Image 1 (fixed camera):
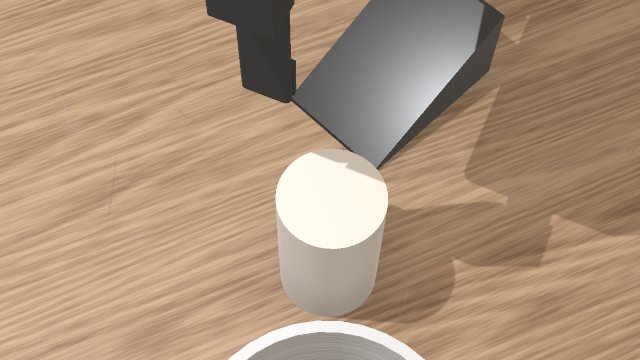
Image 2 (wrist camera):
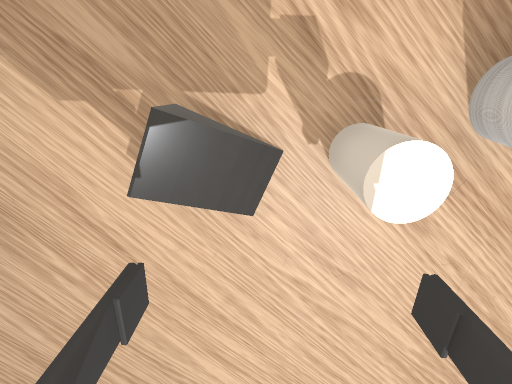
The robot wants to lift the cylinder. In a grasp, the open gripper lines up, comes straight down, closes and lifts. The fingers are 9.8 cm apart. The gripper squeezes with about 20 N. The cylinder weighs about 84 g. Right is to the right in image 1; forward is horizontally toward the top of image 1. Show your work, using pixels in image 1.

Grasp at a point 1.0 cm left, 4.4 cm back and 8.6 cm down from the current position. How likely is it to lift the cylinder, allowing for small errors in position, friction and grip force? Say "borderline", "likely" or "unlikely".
Open fingertips: [251, 297] and [348, 108]
Their height above the table: 2.5 cm
Way in: clear.
The fingers overlap it by 4.5 cm from their tips.
They meet a corner or a slope.
That's too steep for friction to hold.
Answer: unlikely
